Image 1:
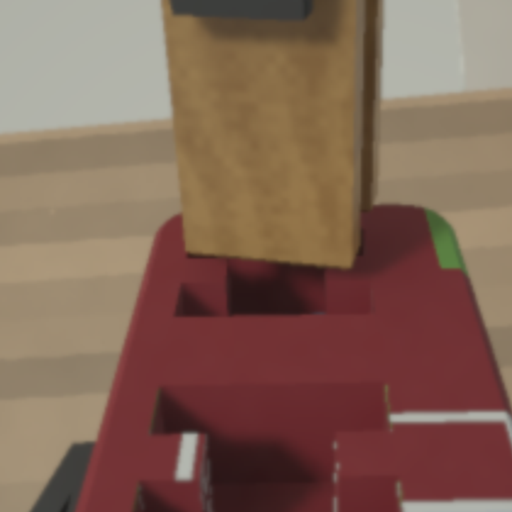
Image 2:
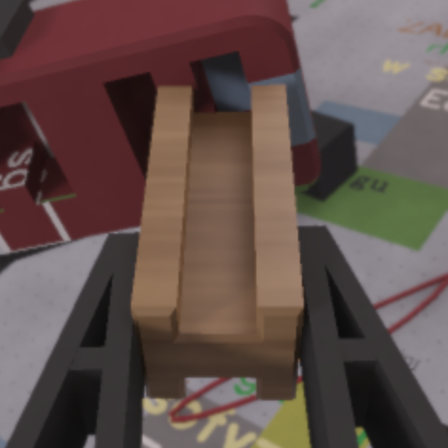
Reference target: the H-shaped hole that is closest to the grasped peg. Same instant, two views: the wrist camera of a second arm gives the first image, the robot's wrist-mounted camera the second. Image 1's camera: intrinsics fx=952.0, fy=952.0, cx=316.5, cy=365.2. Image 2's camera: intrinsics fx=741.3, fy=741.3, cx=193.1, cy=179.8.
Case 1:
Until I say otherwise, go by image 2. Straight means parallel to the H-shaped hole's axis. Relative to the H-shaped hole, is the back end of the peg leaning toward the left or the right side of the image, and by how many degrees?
Toward the left side, 3 degrees
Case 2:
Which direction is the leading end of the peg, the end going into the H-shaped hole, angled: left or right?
right
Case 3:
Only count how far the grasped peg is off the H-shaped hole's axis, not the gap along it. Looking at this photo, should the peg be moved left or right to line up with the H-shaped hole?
It should be moved left.
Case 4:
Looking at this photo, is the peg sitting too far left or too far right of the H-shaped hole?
It's sitting too far right.
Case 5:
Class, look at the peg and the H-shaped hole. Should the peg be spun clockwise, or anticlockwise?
anticlockwise
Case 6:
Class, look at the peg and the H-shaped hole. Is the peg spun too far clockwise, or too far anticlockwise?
clockwise
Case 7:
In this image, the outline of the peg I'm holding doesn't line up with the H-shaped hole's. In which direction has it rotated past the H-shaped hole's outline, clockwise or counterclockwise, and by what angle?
Clockwise, 13°.
